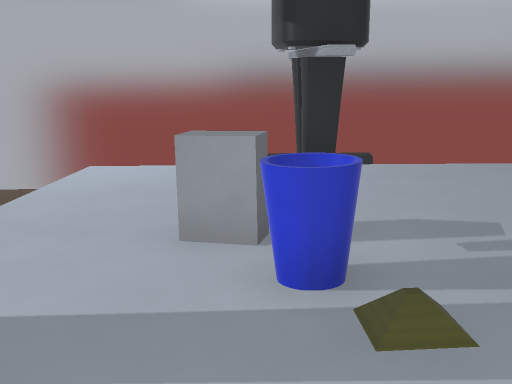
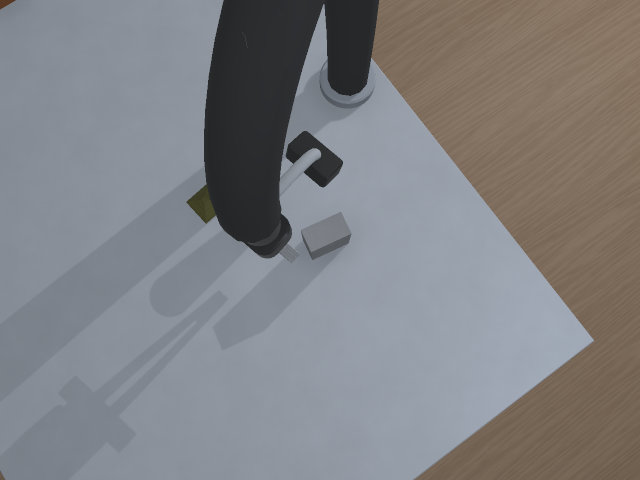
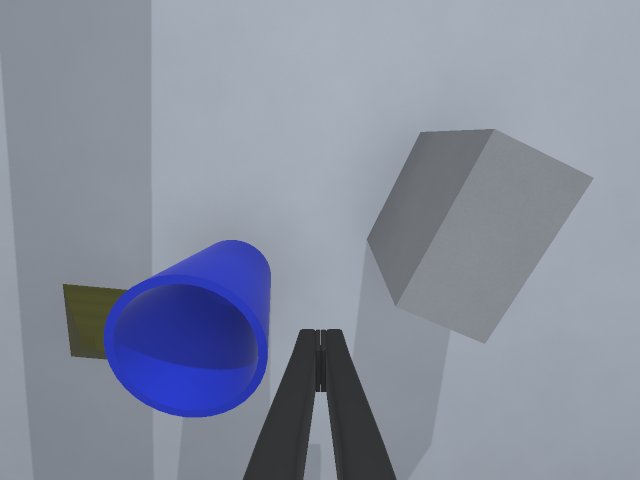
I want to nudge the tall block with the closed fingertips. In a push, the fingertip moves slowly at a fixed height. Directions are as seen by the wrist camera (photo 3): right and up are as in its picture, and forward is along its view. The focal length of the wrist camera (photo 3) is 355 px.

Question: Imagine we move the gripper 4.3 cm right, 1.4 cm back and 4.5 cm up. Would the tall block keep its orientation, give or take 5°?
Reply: Yes.
